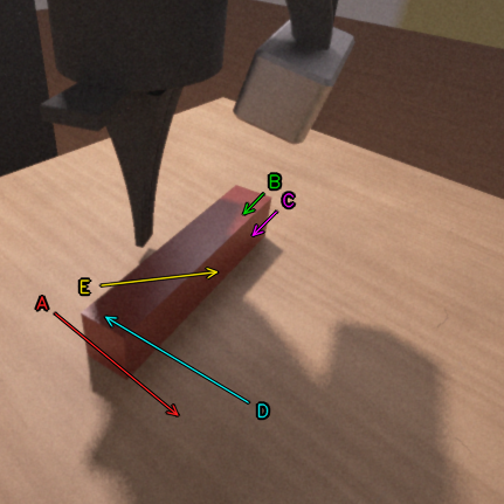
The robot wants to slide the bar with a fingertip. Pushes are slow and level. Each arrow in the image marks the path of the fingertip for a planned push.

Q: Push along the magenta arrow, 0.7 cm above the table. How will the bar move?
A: It slides along with almost no turn.
